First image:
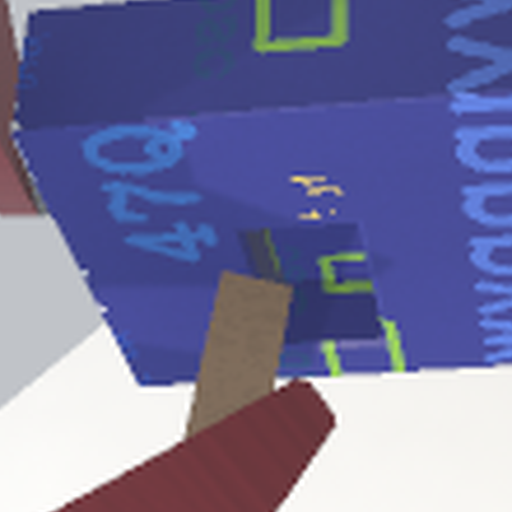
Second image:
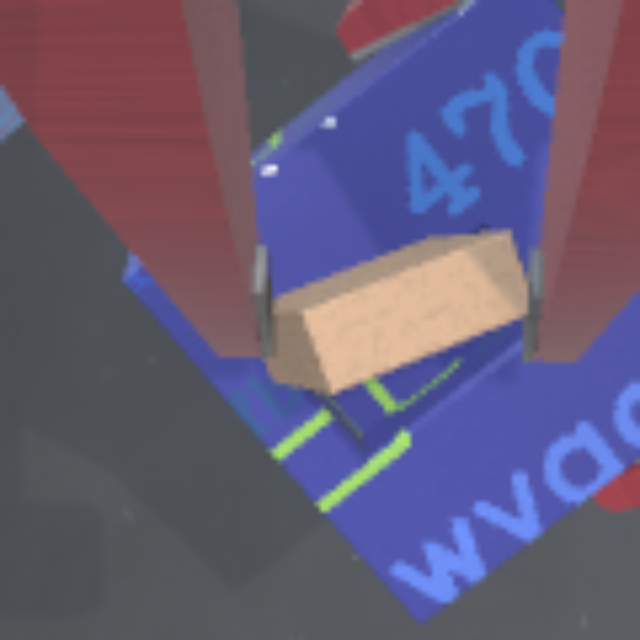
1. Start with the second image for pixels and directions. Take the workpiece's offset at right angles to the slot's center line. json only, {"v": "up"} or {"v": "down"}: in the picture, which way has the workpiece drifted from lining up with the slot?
{"v": "up"}
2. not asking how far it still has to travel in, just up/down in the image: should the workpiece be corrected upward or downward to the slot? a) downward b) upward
a
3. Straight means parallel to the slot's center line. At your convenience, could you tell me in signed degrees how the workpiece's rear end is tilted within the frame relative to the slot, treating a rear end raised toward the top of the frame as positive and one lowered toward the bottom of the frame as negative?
+13°
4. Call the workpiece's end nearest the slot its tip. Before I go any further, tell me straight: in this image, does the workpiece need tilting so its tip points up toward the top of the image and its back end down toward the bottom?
Yes
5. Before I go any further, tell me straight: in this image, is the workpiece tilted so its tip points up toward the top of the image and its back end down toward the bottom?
No
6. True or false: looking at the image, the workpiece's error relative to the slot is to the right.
False
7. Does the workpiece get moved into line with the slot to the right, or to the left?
right
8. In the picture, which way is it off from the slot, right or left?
left
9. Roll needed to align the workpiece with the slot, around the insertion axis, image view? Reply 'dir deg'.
ccw 20
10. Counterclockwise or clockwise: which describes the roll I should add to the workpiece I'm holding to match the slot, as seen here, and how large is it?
Counterclockwise, 20°.
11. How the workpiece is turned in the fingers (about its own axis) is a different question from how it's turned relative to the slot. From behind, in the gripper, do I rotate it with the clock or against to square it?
with
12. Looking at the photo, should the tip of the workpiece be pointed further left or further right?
It should be pointed further right.
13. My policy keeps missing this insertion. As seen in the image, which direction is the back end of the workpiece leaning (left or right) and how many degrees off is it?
Right, 11 degrees
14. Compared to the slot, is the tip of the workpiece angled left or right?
Left.
